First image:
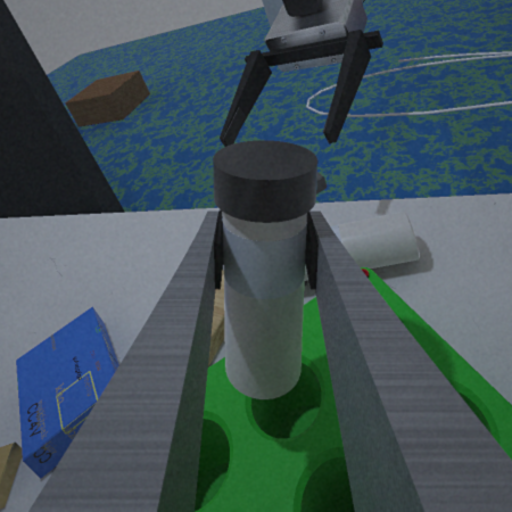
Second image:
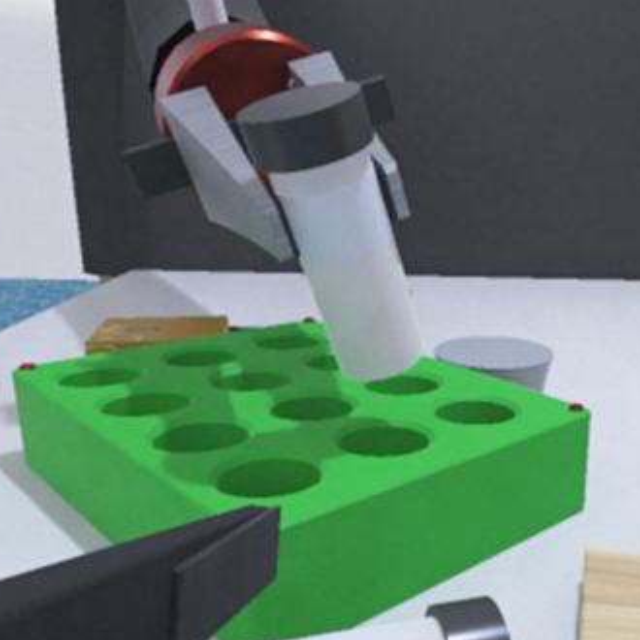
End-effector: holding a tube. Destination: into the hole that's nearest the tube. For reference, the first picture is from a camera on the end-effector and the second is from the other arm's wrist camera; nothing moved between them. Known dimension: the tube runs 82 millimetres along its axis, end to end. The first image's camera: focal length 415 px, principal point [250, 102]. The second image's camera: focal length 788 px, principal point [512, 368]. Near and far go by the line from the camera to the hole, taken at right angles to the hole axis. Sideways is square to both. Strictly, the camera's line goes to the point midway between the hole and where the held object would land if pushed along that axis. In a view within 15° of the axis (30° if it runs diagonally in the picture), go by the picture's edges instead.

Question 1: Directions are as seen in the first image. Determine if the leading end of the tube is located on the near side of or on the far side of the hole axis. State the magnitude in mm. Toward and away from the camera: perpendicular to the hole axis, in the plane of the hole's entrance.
4 mm to the near side
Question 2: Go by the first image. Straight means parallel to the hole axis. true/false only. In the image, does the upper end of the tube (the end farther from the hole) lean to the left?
false
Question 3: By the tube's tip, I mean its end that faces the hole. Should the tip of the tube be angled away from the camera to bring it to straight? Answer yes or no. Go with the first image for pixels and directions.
yes
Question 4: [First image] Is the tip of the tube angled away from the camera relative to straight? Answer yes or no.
no
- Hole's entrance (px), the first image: [284, 393]
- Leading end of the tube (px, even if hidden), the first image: [263, 366]
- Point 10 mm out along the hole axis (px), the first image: [277, 378]
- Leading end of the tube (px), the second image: [383, 358]
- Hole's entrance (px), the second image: [384, 436]
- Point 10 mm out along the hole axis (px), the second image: [383, 407]
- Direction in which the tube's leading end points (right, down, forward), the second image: [0.18, 0.82, 0.54]
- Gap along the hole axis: 25 mm
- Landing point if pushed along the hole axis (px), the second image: [383, 431]
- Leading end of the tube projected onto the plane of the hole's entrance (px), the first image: [282, 405]
